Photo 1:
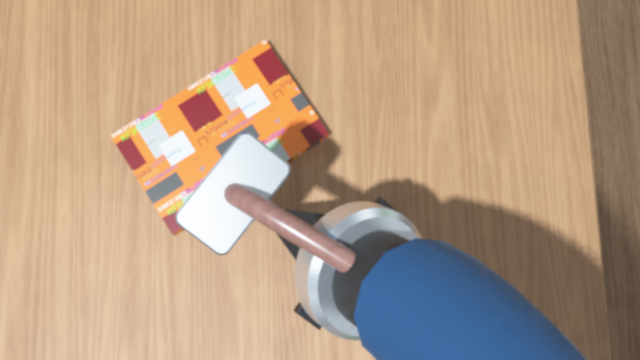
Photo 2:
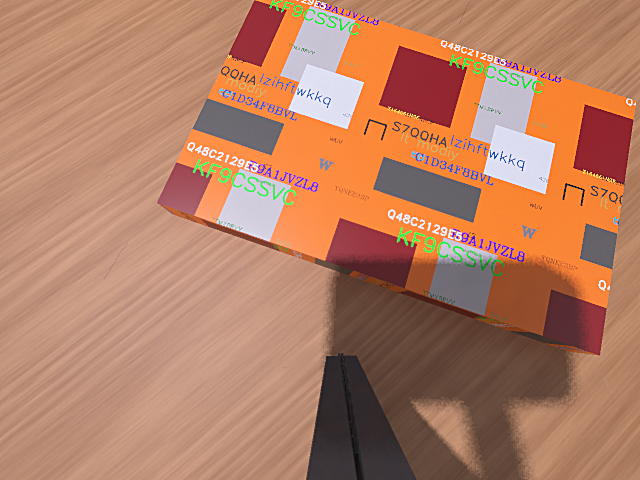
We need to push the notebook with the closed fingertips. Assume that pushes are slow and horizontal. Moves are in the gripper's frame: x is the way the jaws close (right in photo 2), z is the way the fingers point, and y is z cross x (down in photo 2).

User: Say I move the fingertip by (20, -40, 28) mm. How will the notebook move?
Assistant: It slides along with almost no turn.

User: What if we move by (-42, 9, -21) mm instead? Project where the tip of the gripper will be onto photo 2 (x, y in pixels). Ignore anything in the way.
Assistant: (185, 459)

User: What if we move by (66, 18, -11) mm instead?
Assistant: (556, 441)
